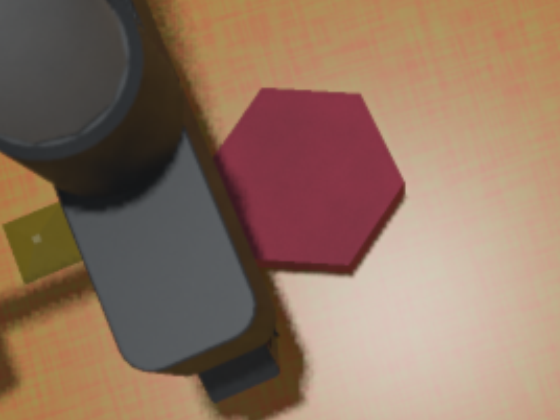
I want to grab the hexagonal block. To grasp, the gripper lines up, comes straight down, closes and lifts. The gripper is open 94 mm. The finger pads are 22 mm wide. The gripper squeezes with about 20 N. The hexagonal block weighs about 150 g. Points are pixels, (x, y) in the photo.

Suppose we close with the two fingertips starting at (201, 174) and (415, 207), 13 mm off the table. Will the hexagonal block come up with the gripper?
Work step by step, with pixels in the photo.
Way in: clear.
The fingers overlap it by 22 mm from their tips.
Width at the pads: 83 mm
Once gripped, the pads press on it head-on.
Weight: about 150 g
Center of mass: (307, 181), 3 mm horizontally from the middle of where it's gripped
The pads can hold that.
Answer: Yes.
